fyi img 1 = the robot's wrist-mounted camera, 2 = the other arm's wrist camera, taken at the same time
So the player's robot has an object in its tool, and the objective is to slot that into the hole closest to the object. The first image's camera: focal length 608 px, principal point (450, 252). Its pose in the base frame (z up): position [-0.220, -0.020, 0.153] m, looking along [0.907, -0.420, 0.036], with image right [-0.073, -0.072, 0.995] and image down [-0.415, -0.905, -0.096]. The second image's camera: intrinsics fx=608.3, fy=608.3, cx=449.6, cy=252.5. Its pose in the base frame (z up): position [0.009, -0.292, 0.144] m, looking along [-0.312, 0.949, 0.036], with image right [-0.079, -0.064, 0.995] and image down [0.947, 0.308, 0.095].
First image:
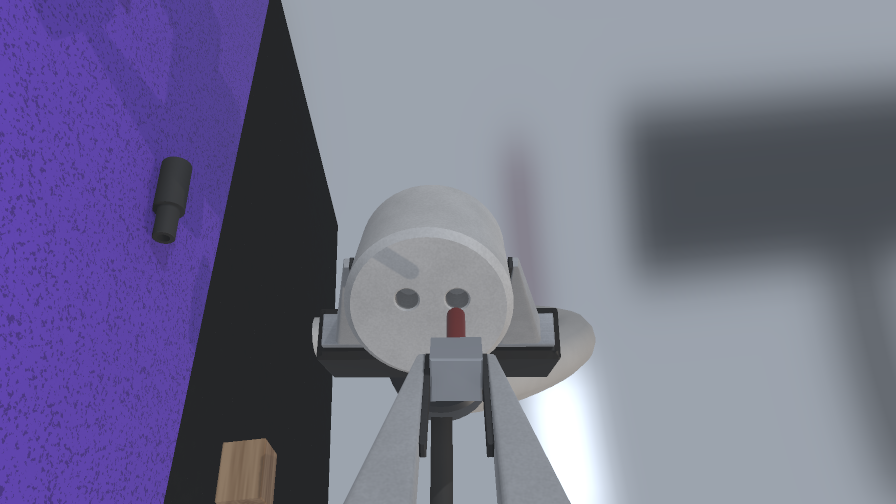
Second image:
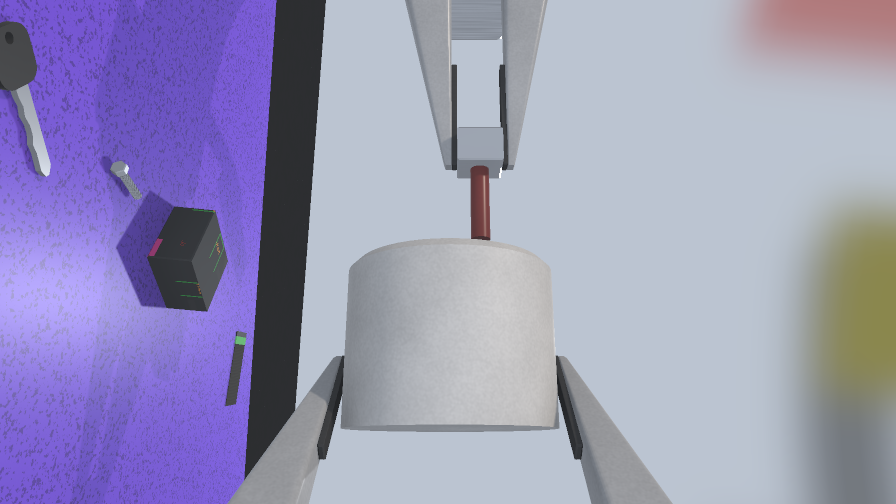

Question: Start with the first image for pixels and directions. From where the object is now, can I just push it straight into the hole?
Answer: Yes. It's lined up and straight, so slide it straight in.
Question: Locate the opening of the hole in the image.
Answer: (457, 299)
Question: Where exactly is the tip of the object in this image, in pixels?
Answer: (455, 315)
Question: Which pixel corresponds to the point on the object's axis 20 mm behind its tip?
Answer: (456, 351)
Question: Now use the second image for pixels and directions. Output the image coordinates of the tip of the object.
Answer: (480, 239)
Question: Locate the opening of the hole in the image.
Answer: (482, 271)
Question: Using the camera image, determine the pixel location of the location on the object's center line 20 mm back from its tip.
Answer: (479, 178)
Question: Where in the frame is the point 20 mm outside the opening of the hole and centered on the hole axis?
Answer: (481, 208)
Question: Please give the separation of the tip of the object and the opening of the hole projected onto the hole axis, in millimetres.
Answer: 10.1
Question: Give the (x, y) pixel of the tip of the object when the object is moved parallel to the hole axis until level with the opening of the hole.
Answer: (481, 271)
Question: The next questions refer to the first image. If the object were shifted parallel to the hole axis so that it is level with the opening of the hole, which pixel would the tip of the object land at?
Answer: (455, 299)
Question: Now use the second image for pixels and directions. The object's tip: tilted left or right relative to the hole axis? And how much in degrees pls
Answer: 0.0°
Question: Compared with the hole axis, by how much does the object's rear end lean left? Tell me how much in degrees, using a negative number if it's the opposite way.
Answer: 0.0
